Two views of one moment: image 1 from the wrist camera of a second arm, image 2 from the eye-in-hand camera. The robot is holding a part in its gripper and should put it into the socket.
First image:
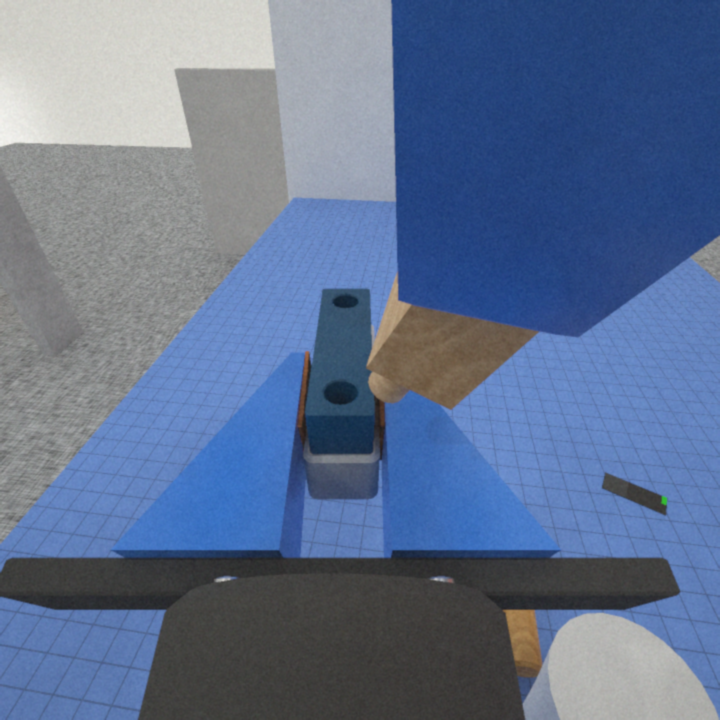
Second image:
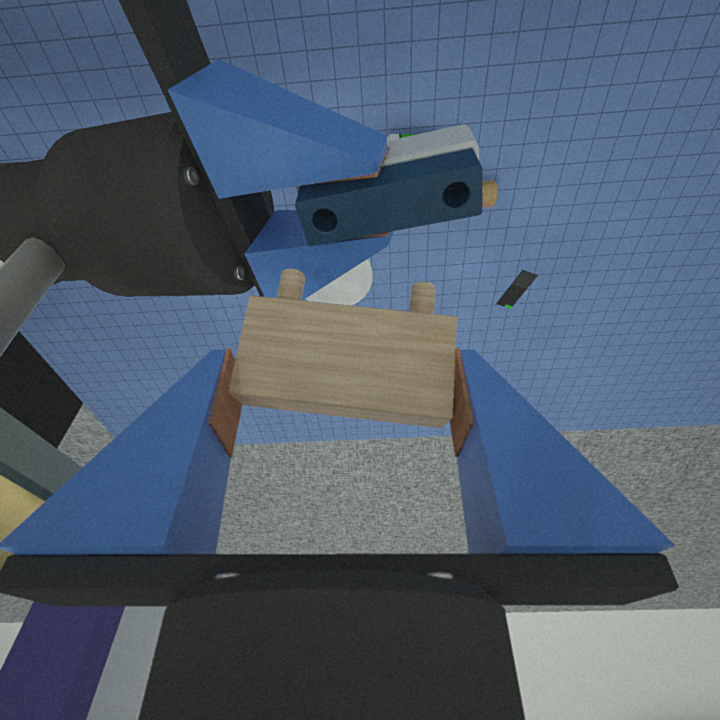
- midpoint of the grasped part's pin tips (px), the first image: (402, 321)
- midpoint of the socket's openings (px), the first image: (343, 339)
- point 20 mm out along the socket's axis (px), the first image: (341, 266)
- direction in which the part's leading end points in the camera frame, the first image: [-0.39, 0.58, 0.72]
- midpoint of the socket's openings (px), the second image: (388, 208)
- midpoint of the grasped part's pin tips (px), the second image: (358, 280)
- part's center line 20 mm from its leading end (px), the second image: (349, 344)
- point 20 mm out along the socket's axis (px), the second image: (391, 246)
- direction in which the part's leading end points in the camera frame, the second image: [0.12, -0.94, 0.31]
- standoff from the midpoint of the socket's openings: 13 mm
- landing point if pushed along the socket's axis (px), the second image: (358, 255)
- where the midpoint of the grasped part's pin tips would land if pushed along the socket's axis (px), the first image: (399, 369)

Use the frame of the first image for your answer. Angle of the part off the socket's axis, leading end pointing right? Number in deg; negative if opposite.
-24

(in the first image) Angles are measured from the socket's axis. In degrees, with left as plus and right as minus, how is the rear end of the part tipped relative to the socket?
-24°

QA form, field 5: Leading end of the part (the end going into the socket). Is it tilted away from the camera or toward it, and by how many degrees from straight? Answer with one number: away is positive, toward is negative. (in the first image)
11°

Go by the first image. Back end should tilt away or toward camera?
away

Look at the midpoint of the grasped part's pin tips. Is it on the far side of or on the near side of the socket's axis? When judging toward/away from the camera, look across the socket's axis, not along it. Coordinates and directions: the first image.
near side

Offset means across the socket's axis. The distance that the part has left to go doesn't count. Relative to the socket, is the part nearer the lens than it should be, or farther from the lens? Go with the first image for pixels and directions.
Nearer

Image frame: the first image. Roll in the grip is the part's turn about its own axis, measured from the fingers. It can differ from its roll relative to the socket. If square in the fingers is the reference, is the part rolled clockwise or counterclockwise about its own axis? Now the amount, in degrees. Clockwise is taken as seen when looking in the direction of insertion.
1 deg counterclockwise

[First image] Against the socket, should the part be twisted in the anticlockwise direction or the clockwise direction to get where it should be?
anticlockwise
